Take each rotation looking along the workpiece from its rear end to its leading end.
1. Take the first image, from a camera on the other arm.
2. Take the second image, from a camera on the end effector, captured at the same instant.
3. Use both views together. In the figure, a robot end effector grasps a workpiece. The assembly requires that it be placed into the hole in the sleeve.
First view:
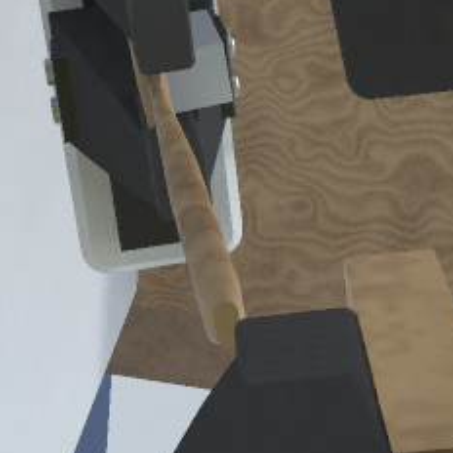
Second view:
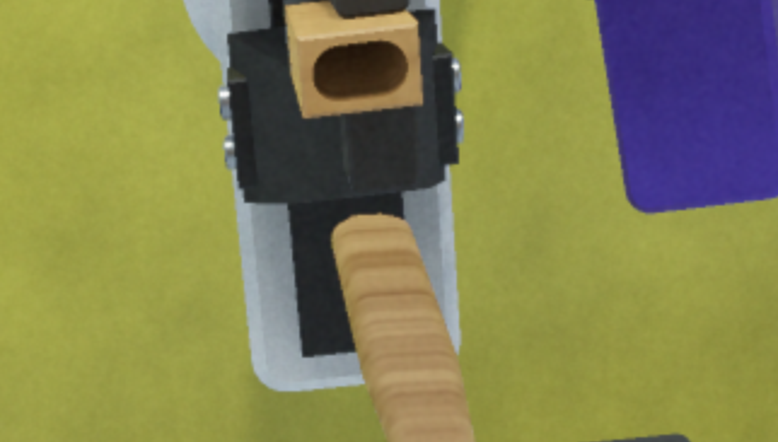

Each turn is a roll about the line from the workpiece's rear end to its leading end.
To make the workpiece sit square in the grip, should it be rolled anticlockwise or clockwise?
Anticlockwise
